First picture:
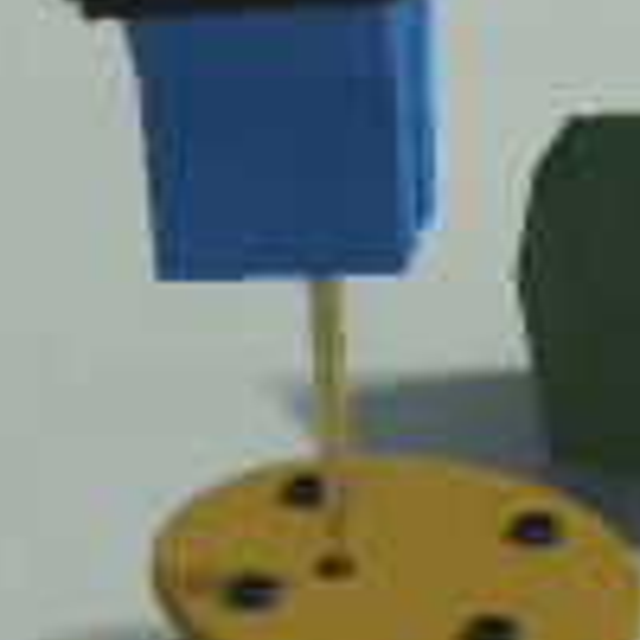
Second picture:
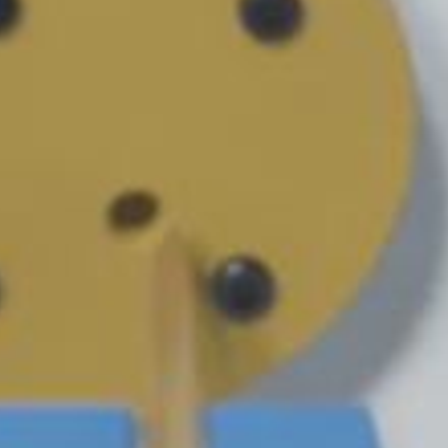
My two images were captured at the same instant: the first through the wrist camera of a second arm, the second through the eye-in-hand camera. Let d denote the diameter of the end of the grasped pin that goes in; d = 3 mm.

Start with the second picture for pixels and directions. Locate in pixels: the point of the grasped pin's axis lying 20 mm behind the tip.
(172, 418)
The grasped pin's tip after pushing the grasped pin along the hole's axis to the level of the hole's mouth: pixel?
(166, 206)
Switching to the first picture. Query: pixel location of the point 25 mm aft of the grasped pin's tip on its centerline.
(325, 288)
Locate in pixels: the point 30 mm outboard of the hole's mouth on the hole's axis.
(356, 274)
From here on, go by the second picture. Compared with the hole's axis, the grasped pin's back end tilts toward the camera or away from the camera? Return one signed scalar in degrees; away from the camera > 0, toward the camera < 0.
6
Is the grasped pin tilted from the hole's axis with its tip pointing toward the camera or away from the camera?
Toward
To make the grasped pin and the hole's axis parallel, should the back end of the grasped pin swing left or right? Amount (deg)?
Right, 11°
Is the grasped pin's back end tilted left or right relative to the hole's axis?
Left
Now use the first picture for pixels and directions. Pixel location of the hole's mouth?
(330, 564)
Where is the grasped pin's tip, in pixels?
(339, 548)
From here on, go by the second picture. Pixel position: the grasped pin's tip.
(172, 226)
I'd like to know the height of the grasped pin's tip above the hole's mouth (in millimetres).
3.2 mm
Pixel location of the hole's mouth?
(136, 219)
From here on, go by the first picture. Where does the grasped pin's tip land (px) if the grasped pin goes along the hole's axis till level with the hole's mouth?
(336, 577)
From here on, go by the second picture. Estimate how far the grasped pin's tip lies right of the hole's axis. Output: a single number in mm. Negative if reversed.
2.4
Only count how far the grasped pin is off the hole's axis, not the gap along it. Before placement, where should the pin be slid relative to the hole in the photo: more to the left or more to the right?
It should be slid more to the left.
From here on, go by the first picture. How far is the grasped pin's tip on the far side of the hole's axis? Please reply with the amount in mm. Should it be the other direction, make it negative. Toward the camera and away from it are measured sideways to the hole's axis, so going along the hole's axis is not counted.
-2.3
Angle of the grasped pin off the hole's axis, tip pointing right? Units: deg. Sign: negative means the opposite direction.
8
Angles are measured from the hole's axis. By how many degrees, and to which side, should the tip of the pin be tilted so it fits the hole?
8° to the left
